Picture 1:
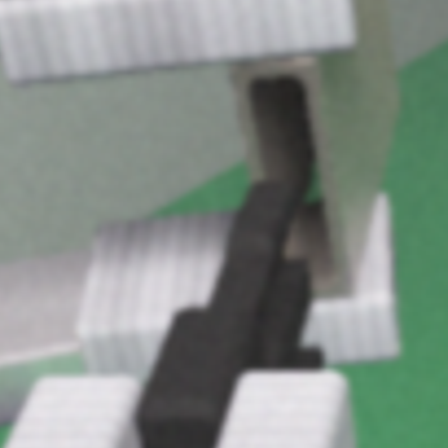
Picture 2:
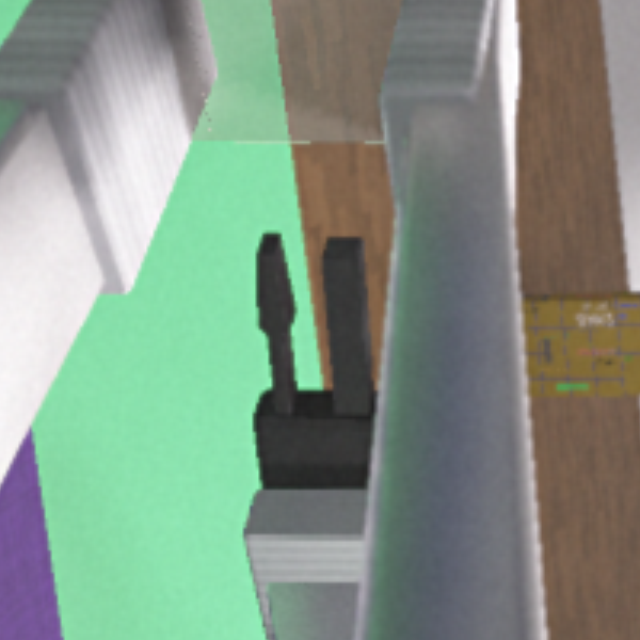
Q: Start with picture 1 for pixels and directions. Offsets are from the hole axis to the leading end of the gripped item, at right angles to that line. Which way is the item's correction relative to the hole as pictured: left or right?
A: Left
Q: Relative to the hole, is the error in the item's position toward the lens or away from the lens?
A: Toward the lens
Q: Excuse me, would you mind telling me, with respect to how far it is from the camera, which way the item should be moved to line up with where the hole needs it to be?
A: Farther from the camera
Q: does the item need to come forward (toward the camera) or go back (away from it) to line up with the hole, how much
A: back, 1 mm
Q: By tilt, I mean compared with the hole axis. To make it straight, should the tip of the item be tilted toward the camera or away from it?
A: The tip should be tilted 2.4° away from the camera.
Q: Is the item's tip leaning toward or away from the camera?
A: It's leaning toward the camera.
